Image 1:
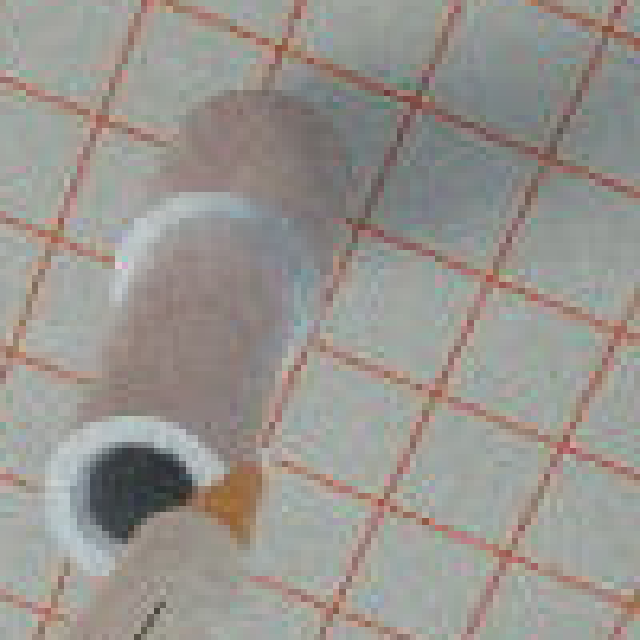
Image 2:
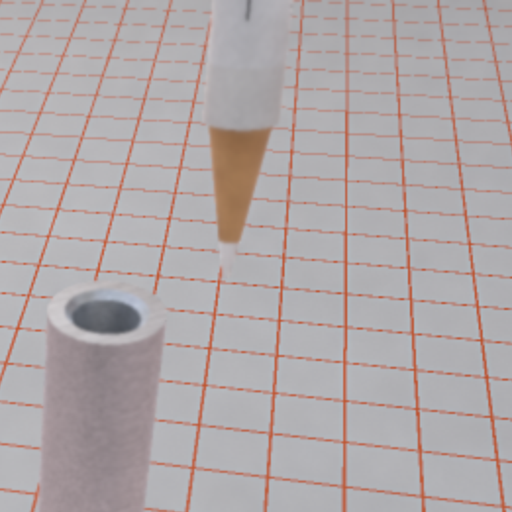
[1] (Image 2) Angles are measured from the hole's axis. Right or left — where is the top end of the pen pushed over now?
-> It is pushed over to the left.
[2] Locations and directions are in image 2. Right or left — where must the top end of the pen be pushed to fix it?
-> It must be pushed to the right.
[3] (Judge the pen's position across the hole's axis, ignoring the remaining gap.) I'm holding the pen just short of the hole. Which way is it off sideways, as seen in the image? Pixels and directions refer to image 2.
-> Right.
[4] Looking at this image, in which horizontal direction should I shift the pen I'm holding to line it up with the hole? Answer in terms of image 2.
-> To the left.
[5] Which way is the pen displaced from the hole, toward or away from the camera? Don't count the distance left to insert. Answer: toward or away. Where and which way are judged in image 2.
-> toward
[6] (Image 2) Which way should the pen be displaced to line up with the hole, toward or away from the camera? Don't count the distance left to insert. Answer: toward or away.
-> away
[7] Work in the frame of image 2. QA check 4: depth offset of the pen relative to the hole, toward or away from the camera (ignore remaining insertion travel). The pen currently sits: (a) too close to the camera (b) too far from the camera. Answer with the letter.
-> a
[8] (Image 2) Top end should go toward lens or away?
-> toward
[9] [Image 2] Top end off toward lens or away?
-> away
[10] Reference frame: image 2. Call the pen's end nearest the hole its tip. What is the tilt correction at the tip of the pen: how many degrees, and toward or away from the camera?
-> 9° away from the camera
